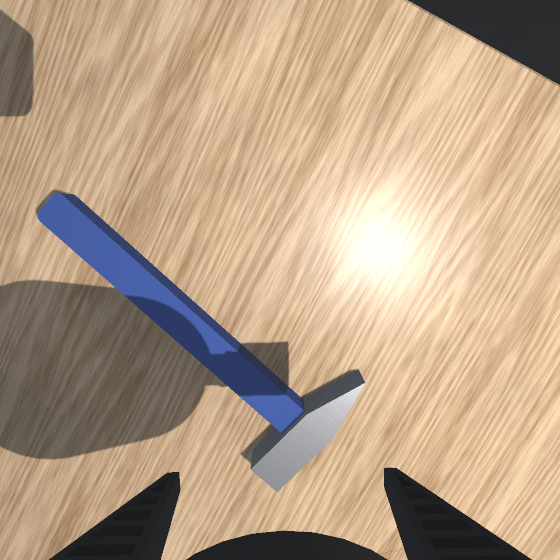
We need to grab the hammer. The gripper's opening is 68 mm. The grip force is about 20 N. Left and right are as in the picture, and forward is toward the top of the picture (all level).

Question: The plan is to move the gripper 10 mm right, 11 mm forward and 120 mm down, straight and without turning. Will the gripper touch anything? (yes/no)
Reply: yes

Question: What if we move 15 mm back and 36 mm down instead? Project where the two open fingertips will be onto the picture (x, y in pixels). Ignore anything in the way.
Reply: [199, 461] and [362, 458]

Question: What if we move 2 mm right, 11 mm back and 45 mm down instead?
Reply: [208, 441] and [363, 438]

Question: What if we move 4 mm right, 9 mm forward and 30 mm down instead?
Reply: [205, 413] and [377, 410]
